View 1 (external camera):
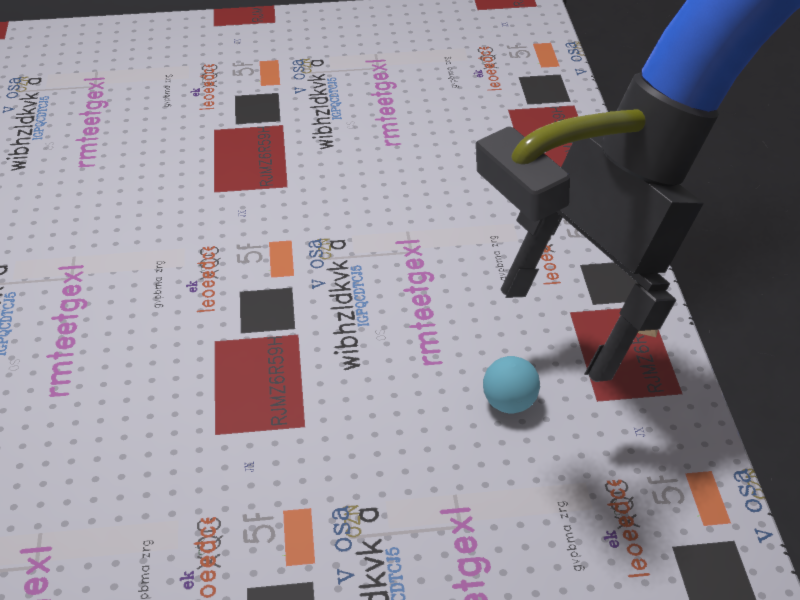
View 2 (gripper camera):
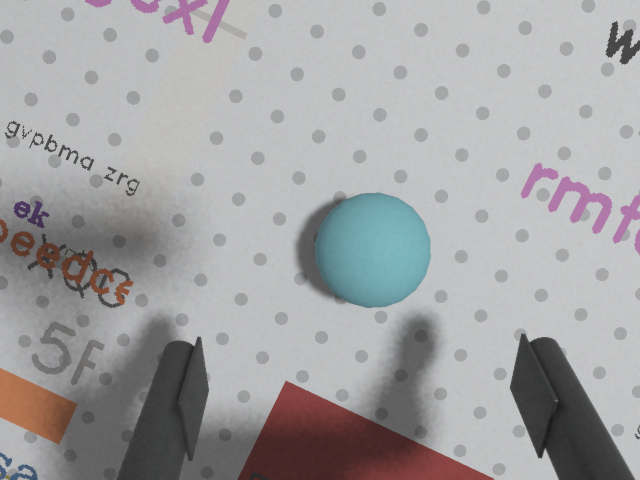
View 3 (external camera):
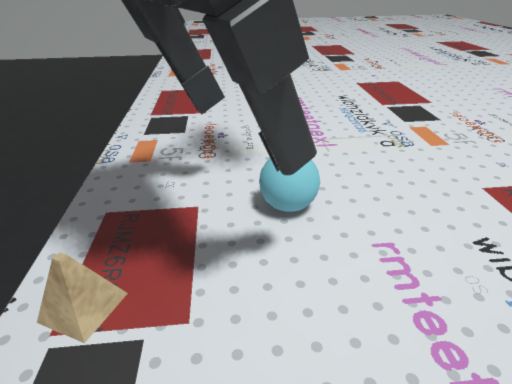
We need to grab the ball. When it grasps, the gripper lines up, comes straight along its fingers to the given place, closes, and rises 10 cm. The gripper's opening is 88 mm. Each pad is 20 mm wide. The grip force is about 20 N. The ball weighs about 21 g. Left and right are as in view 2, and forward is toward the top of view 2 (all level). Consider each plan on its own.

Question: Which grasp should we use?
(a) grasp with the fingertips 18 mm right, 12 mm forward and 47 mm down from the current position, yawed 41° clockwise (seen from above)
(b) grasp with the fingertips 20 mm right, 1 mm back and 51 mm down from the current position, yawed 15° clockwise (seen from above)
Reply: (a)

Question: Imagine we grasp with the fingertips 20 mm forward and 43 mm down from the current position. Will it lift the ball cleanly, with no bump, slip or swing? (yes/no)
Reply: yes

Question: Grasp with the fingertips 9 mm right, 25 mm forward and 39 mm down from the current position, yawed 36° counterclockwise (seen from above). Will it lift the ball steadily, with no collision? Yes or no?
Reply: Yes

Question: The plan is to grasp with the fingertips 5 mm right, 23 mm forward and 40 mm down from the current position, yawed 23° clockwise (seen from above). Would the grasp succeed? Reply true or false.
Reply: true

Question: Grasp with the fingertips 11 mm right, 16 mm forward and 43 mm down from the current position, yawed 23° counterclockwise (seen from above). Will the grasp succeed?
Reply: Yes.

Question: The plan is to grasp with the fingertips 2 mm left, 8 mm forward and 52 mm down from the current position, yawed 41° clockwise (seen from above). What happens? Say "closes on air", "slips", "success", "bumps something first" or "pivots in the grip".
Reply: slips

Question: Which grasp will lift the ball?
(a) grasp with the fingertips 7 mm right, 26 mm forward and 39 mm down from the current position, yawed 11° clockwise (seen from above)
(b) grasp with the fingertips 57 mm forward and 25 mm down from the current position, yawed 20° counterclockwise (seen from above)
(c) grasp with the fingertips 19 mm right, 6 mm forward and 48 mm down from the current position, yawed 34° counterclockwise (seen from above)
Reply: (a)
